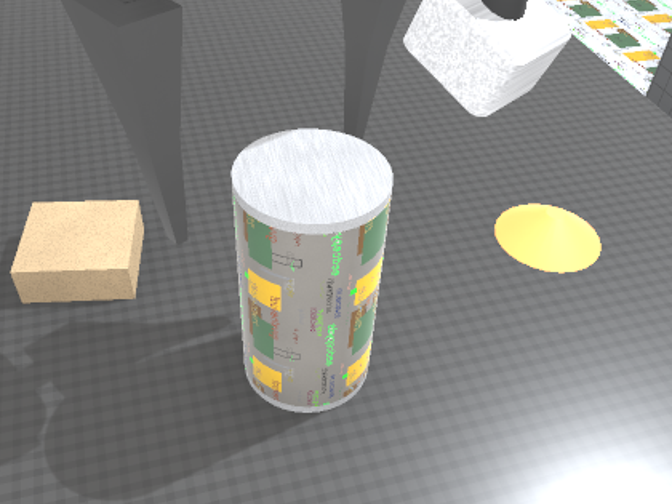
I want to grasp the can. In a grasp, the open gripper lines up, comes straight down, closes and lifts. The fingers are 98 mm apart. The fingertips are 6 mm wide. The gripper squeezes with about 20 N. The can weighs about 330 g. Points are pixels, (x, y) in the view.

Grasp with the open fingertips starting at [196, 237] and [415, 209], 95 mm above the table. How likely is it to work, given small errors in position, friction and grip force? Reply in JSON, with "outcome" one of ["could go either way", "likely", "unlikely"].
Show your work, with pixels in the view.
Way in: clear.
The fingers overlap it by 27 mm from their tips.
Width at the pads: 65 mm
Once gripped, the pads press on it head-on.
Weight: about 330 g
Center of mass: [309, 279], 2 mm horizontally from the middle of where it's gripped
The pads can hold that.
Answer: {"outcome": "likely"}
